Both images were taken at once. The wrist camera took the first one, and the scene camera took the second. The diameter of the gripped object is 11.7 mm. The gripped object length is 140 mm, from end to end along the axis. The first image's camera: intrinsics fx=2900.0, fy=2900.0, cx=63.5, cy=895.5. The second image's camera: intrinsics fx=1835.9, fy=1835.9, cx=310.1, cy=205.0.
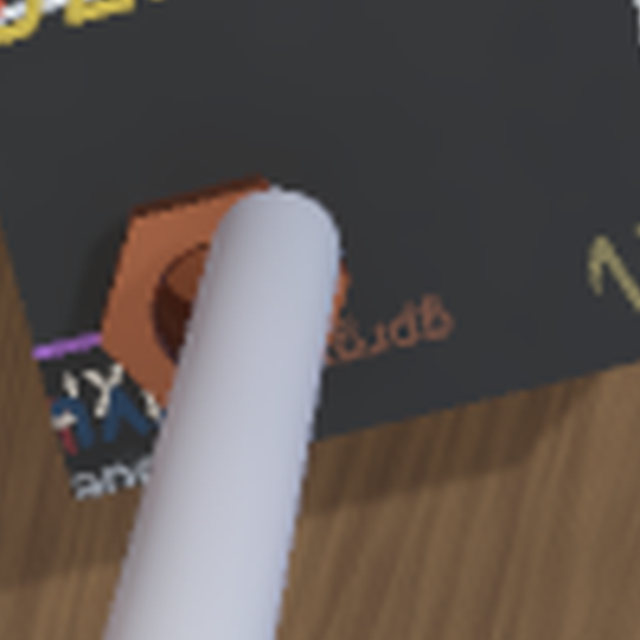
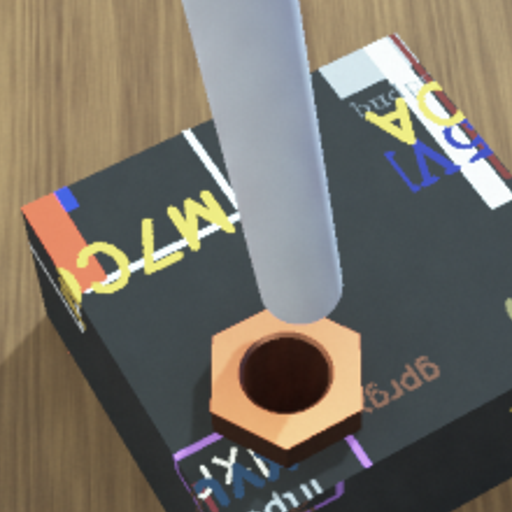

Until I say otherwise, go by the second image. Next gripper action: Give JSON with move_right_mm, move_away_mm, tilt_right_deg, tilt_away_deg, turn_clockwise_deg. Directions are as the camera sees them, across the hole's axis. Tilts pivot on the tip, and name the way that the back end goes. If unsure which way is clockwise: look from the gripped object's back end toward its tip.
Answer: {"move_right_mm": -2.5, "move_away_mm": -8.6, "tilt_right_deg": 4, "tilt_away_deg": 10, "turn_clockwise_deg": 0}
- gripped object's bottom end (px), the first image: (276, 252)
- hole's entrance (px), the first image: (222, 312)
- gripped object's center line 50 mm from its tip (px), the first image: (220, 500)
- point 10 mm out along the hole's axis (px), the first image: (224, 339)
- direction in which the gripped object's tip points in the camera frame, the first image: [0.14, -0.56, 0.82]
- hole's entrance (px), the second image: (286, 372)
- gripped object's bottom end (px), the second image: (301, 285)
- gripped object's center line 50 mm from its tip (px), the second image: (266, 120)
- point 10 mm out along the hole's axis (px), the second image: (284, 335)
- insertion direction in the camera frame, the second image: [0.01, 0.58, 0.82]
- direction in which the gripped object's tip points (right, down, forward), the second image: [0.08, 0.42, 0.90]
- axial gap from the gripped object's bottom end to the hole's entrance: 9.0 mm
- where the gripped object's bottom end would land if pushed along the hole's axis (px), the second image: (302, 319)
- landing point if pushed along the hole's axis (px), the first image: (273, 230)
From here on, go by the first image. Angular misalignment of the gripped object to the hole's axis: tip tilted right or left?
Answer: right
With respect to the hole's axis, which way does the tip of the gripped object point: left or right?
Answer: right
